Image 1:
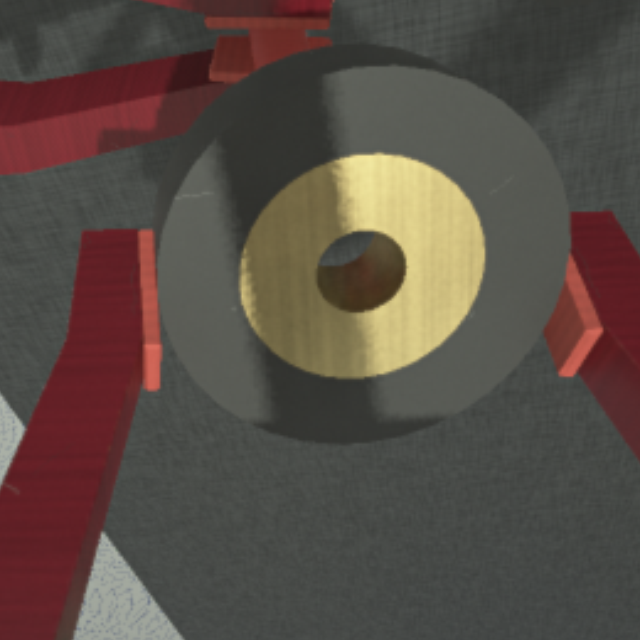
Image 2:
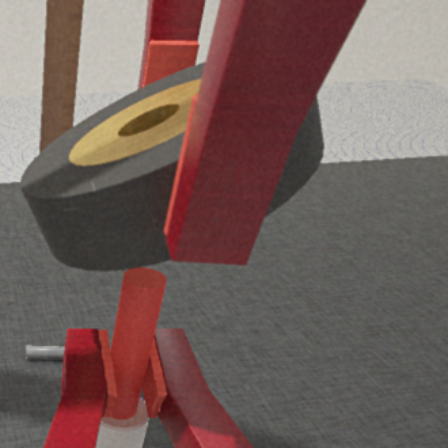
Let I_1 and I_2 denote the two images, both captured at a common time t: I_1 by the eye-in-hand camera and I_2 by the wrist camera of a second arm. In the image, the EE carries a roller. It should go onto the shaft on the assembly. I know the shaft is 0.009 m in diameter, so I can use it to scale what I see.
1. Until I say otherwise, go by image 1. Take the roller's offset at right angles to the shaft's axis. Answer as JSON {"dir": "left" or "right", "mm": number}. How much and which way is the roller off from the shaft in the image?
{"dir": "right", "mm": 2.2}
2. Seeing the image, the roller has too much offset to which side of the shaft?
The right
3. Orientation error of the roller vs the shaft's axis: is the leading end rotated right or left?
Left
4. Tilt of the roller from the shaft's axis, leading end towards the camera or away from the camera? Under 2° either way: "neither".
Away
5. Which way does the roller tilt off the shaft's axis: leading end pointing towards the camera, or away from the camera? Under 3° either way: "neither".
Away
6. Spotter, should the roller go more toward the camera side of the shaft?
Yes
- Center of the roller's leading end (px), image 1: (334, 229)
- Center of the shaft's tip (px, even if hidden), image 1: (298, 135)
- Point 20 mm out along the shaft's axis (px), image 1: (319, 236)
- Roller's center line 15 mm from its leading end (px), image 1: (360, 271)
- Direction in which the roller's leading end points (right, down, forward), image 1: [0.01, -0.42, 0.91]
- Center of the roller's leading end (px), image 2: (171, 195)
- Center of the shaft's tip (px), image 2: (145, 277)
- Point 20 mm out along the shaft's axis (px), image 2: (163, 182)
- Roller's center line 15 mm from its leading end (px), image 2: (148, 121)
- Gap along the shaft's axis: 16.5 mm
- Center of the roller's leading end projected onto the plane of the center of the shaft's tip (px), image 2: (155, 271)
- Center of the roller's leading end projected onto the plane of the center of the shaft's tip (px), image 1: (316, 147)
